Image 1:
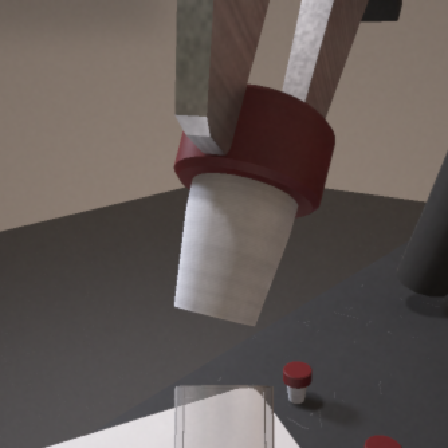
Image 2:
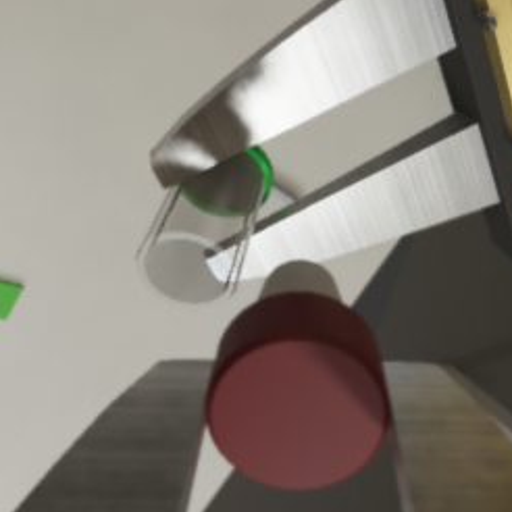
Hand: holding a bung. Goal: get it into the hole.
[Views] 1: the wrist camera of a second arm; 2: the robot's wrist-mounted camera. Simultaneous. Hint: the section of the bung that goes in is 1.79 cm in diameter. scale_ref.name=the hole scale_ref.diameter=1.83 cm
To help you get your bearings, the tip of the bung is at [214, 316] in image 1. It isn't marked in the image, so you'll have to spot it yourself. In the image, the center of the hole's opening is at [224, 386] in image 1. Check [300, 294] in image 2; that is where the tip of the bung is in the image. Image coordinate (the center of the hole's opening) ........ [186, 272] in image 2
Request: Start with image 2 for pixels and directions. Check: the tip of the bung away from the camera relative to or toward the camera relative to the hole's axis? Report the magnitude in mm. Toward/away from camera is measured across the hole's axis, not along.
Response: toward, 13.9 mm
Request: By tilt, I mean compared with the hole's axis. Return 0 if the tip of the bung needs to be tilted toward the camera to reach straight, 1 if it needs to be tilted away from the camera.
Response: 0
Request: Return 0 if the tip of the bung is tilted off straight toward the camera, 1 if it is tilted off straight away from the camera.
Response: 1
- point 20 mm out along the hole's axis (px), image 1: [224, 300]
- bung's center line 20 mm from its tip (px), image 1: [243, 200]
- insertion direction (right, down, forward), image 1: [0.00, 0.98, -0.21]
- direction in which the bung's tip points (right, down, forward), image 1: [-0.24, 0.97, 0.00]
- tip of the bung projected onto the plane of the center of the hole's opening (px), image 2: [306, 253]
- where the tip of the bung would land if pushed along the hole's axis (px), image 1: [214, 381]
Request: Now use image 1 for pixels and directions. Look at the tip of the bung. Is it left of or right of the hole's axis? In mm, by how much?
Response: left, 2.0 mm
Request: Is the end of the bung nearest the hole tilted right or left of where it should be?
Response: left
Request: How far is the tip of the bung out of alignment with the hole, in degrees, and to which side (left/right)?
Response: 13.8 degrees, left
